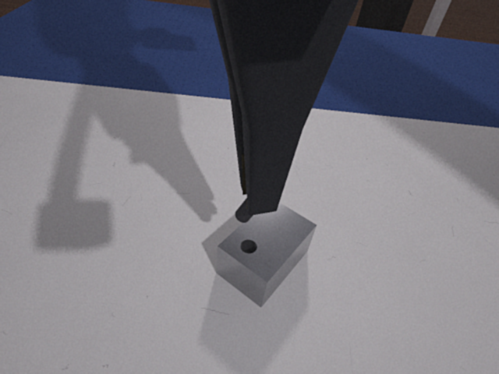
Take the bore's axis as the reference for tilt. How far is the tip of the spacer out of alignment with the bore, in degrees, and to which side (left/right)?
21 degrees, left
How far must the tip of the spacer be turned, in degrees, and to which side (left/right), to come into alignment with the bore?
21 degrees, right
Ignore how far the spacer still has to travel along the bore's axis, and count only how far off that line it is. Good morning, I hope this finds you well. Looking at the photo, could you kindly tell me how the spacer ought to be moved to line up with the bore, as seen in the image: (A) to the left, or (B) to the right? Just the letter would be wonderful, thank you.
B
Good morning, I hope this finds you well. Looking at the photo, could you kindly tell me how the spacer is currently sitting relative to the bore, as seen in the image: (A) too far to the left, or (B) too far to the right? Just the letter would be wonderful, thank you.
A
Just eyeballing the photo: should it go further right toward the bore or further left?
It should go further right.
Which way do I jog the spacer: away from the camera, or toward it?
away
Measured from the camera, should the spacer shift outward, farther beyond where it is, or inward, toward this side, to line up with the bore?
Outward
